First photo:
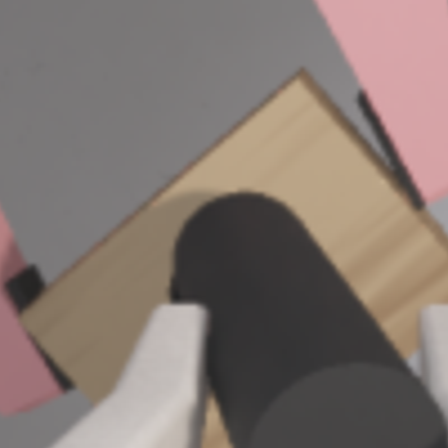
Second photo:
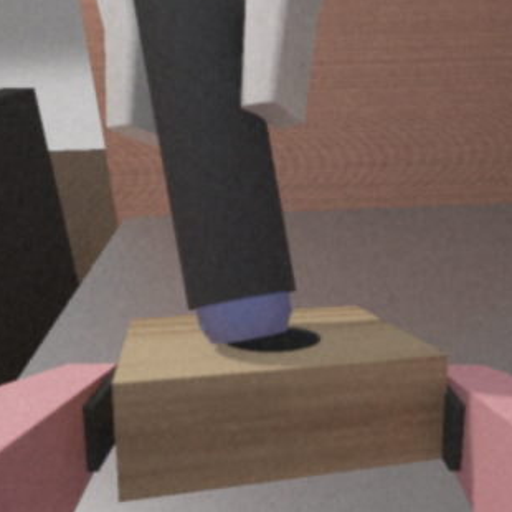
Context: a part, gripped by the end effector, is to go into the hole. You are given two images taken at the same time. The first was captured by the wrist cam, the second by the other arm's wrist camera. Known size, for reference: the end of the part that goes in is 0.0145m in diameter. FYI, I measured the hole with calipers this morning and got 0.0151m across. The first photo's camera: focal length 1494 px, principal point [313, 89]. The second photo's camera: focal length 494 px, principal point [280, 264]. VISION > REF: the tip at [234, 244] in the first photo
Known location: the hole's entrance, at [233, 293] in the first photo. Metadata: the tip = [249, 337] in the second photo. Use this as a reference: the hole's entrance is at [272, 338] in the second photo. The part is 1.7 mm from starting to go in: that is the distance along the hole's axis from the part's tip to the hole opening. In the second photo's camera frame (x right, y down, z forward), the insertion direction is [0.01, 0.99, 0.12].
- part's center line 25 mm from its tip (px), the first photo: [272, 317]
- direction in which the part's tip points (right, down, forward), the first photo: [-0.21, -0.21, 0.95]
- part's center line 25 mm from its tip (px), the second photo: [221, 179]
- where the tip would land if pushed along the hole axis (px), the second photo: [249, 348]
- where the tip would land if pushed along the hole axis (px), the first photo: [235, 241]

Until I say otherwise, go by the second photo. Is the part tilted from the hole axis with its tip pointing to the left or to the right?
right

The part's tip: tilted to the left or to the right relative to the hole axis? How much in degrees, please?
10° right

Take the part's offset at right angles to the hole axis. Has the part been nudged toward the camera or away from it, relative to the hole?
Toward it

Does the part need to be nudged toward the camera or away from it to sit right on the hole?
Away from it

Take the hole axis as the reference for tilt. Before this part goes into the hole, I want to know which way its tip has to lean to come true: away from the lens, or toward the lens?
Away from the lens

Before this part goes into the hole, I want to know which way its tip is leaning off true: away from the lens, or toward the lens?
Toward the lens
